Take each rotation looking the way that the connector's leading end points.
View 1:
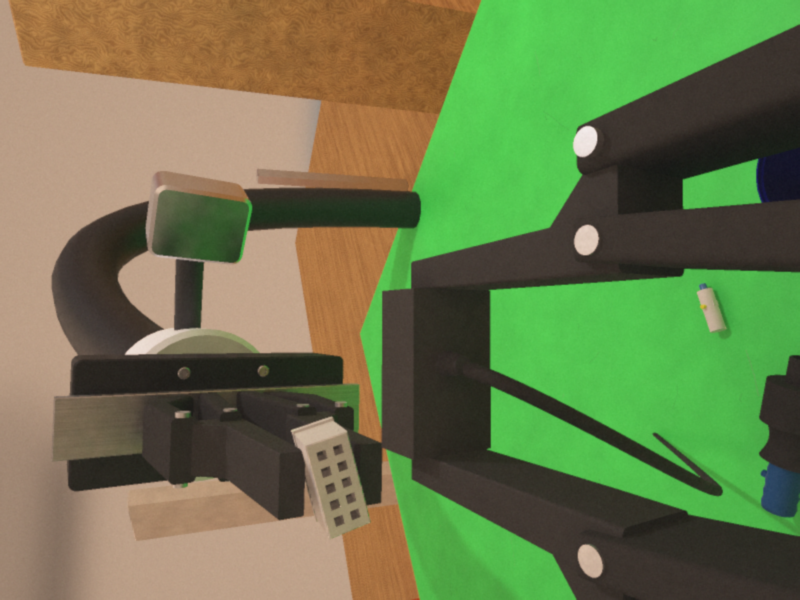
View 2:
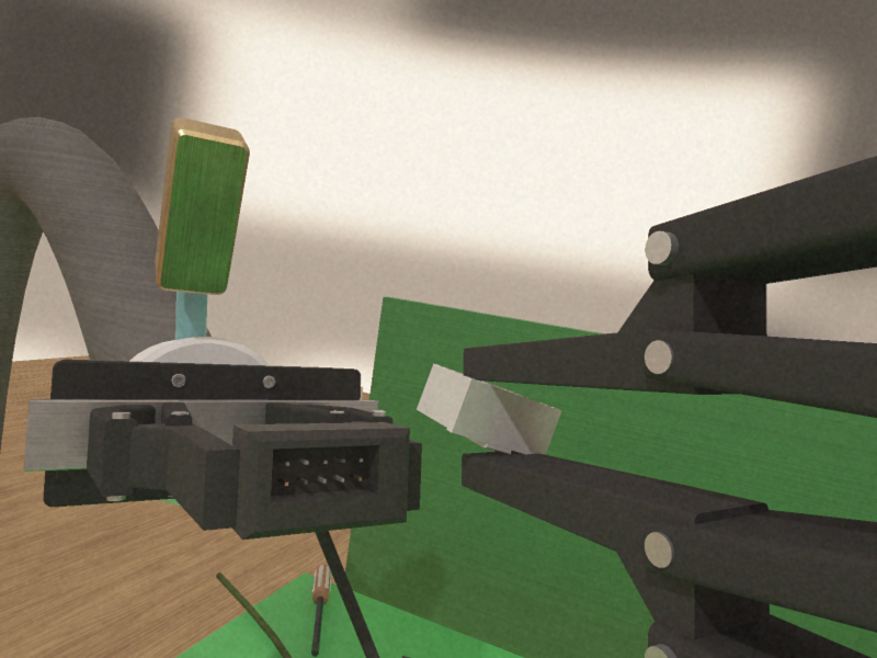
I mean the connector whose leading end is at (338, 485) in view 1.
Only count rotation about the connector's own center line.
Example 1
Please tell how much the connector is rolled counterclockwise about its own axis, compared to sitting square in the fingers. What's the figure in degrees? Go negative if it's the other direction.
-16
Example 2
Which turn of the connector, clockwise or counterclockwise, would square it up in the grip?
Counterclockwise
